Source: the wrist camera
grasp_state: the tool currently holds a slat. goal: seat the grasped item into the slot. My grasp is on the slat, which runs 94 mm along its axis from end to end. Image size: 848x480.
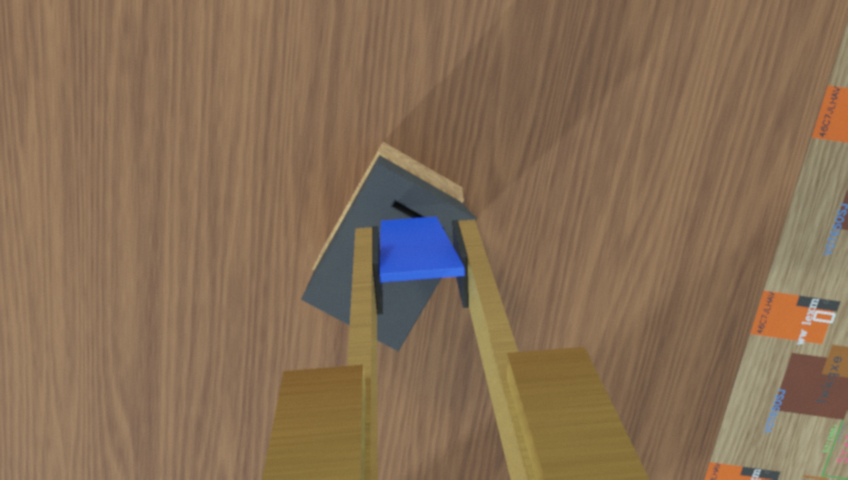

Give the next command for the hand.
Roll the slat 34 degrees clockwise, as seen from its back end. Shift the slat 3.7 mm right and 1.1 mm up in the image. Then slide it straight in.
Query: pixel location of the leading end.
(408, 221)
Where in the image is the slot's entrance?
(418, 217)
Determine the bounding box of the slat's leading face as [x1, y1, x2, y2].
[380, 216, 436, 226]
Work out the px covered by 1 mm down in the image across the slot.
2.6
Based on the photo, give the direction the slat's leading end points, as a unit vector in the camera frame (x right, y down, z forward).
[-0.06, -0.17, 0.98]
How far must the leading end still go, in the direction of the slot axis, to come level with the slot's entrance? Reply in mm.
Can't tell exactly from nearly end-on: roughly 0 to 14 mm. A look from the side would help.
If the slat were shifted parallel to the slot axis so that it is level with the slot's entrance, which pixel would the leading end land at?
(408, 220)
